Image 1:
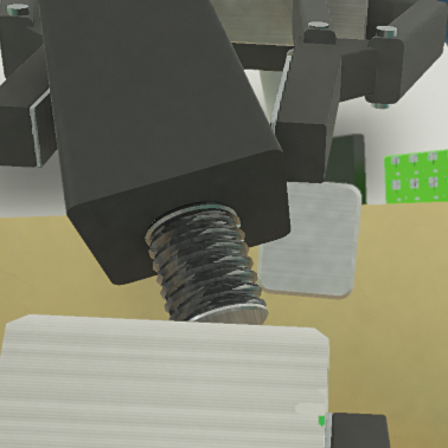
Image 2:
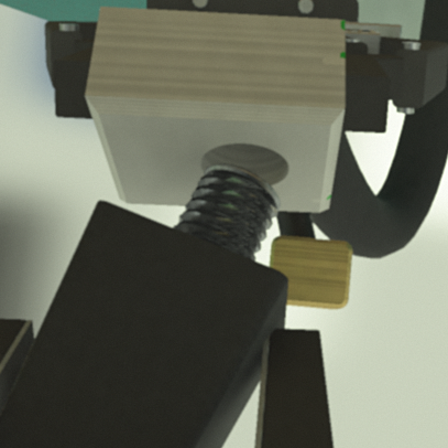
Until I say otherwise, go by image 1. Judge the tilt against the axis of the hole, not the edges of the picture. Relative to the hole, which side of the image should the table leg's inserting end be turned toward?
Left
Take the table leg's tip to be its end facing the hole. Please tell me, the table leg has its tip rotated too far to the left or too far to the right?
Too far to the right.
